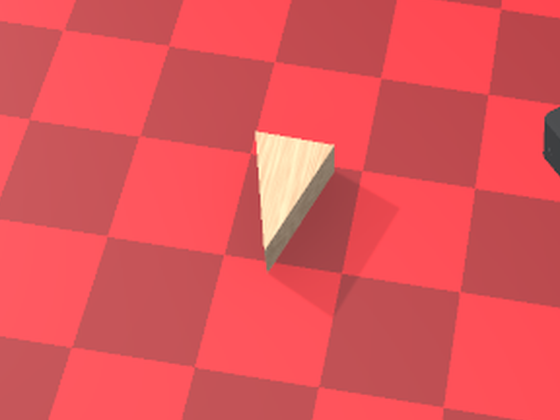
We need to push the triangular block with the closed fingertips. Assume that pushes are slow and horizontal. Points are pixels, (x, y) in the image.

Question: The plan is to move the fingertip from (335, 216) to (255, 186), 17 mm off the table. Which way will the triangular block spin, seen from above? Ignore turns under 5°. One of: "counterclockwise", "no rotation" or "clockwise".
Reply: clockwise
